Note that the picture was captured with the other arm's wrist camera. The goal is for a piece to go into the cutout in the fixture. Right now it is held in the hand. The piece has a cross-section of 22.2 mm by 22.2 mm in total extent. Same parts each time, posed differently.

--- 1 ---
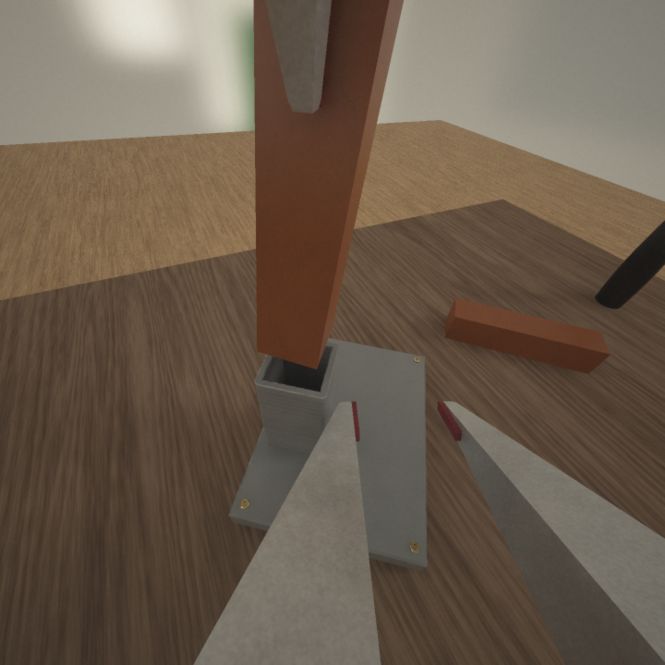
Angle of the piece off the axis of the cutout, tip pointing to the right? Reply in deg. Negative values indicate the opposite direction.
-6
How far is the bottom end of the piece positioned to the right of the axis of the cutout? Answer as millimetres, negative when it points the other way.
-0.7
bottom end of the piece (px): [296, 339]

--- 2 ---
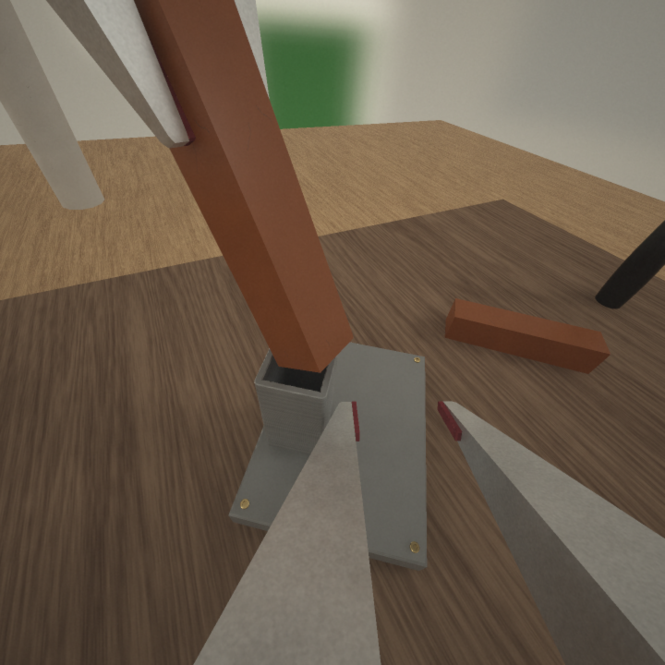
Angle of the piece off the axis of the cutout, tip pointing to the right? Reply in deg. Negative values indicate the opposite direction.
21
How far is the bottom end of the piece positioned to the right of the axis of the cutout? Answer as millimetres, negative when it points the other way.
6.7
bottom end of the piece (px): [316, 352]

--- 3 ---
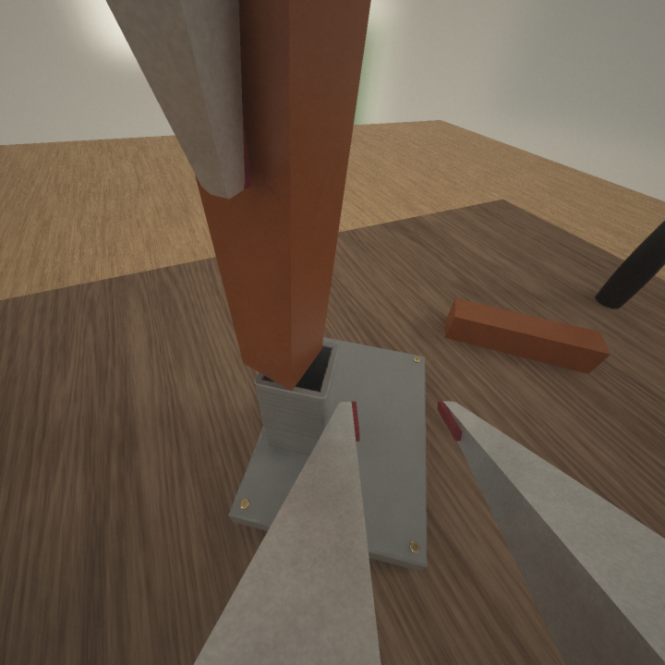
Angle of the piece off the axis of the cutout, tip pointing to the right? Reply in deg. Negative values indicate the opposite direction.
-1
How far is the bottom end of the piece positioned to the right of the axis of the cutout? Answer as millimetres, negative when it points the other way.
-6.0
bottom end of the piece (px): [283, 356]

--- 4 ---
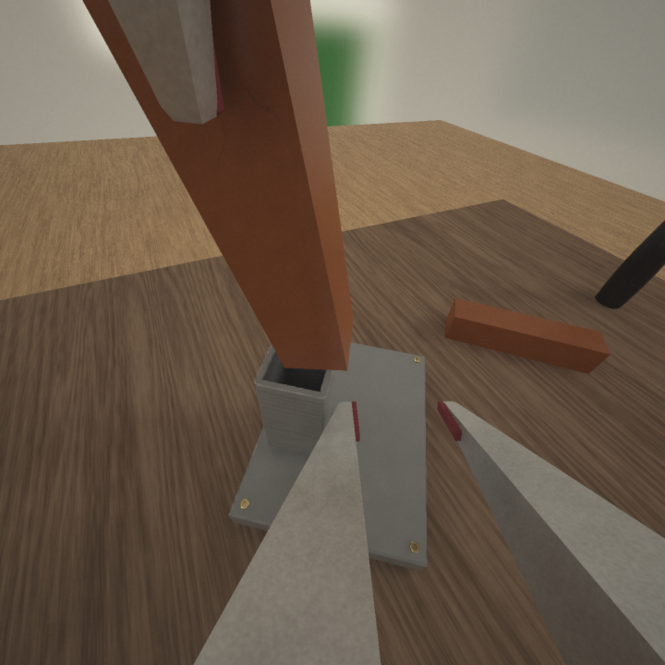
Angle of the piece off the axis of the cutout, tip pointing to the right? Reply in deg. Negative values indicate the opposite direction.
12
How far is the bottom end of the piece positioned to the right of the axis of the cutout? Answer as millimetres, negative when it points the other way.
7.9
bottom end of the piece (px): [320, 342]

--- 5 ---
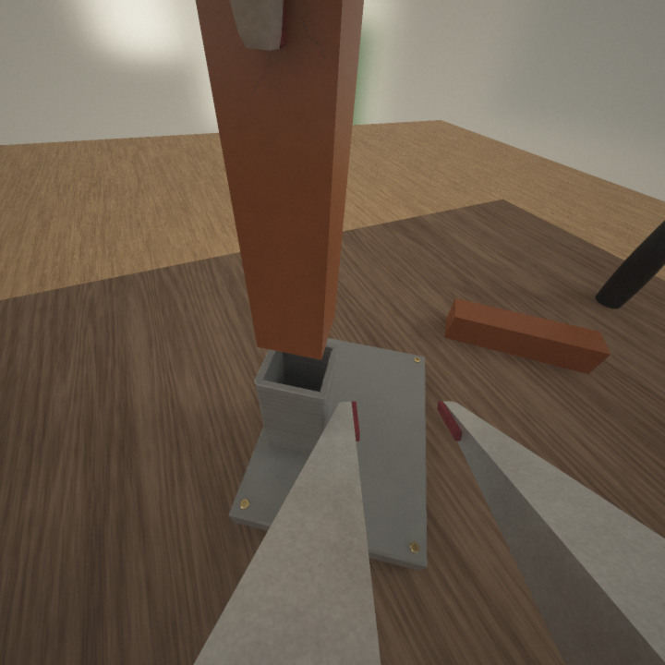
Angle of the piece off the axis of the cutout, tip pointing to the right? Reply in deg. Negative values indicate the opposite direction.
0
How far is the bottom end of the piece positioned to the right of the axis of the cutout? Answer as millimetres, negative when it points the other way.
0.0
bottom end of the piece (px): [298, 330]

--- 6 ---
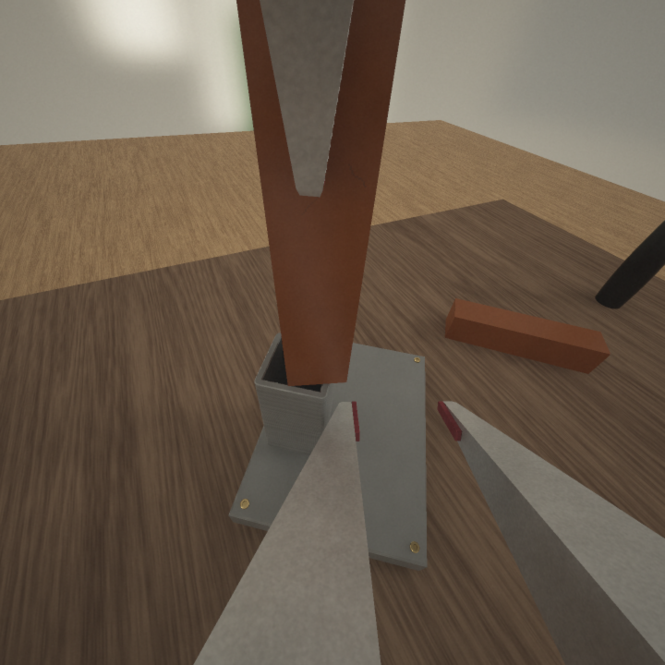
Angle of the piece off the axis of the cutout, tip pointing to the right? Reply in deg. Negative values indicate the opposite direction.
1
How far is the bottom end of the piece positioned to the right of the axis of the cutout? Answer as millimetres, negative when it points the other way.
6.6
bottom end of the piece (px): [315, 360]

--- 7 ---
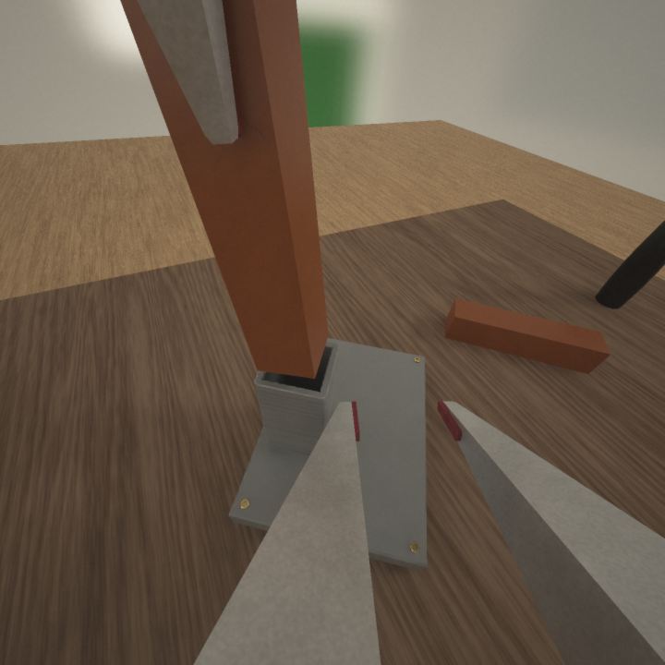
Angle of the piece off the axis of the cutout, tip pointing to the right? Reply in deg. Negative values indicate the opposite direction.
7
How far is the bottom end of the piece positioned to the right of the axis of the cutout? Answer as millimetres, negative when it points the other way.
-1.7
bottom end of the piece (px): [294, 352]
